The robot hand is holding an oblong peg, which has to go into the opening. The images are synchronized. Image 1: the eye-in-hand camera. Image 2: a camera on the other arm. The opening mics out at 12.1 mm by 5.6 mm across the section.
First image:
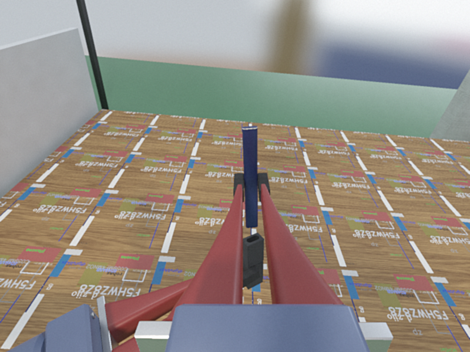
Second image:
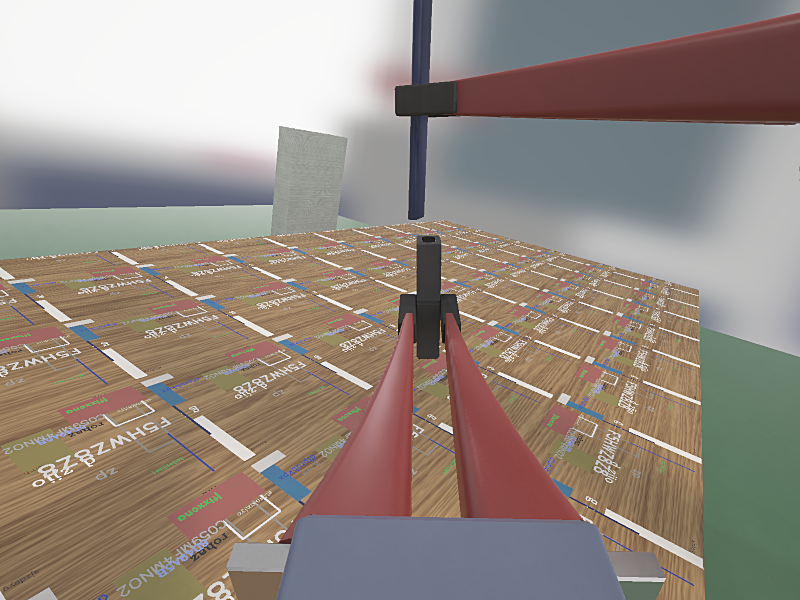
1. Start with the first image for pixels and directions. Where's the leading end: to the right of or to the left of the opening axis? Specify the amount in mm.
Left, 1 mm
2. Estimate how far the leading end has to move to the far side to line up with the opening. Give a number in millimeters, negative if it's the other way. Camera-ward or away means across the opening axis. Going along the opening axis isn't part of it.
-6
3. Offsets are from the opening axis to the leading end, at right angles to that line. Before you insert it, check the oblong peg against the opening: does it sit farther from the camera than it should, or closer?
Farther
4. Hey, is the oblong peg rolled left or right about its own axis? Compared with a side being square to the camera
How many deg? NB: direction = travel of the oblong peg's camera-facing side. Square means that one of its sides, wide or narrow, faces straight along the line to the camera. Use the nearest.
Hard to tell from this view: probably between 9 degrees left and 19 degrees right. A closer look or another angle would help.
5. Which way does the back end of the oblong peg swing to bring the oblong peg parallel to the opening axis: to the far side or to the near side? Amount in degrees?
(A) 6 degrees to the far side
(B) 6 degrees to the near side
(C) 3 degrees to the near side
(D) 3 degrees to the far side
D
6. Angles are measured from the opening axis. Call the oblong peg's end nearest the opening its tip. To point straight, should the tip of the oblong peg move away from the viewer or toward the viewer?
toward
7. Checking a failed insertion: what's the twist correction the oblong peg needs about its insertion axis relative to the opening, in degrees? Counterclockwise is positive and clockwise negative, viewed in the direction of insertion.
26°
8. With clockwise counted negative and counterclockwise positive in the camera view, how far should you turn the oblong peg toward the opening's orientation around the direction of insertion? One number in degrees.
+26°
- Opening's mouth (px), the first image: (252, 238)
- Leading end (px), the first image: (251, 226)
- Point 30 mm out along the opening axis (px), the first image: (252, 210)
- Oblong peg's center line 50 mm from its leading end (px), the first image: (250, 176)
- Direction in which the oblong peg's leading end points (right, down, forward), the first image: [0.05, 0.86, 0.51]
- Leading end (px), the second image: (416, 217)
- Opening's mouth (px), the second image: (428, 239)
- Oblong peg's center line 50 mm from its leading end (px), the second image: (420, 91)
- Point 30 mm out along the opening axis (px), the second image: (429, 168)
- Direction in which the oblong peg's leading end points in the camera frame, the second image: [-0.02, 0.92, 0.38]
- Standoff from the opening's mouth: 9 mm
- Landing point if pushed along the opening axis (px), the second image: (416, 238)
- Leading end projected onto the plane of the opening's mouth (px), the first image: (251, 234)
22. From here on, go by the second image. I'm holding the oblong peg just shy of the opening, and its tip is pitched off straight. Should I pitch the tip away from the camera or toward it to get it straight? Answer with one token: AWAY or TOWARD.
TOWARD
